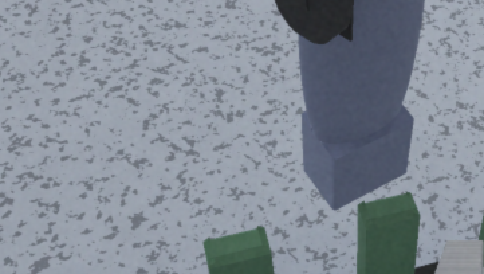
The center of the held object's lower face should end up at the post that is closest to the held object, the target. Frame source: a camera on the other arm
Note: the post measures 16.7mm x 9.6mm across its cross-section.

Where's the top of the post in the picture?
[389, 206]
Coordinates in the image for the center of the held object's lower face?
[355, 170]
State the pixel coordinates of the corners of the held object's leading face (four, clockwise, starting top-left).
[301, 168], [376, 132], [408, 172], [333, 212]
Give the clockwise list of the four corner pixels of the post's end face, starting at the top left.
[359, 201], [409, 189], [418, 211], [367, 223]
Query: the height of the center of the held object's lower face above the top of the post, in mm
23
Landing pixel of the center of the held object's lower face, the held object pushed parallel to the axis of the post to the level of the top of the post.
[355, 220]
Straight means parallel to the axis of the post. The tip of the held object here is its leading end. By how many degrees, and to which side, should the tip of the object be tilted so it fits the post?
2° to the right
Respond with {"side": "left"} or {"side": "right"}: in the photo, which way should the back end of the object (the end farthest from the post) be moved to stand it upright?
{"side": "left"}
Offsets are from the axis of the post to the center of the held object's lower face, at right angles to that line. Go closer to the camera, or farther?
Farther.
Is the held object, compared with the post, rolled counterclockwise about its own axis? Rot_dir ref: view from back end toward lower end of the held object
yes
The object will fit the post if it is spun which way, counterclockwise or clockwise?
clockwise
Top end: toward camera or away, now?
toward
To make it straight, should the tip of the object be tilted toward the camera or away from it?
The tip should be tilted 6° toward the camera.
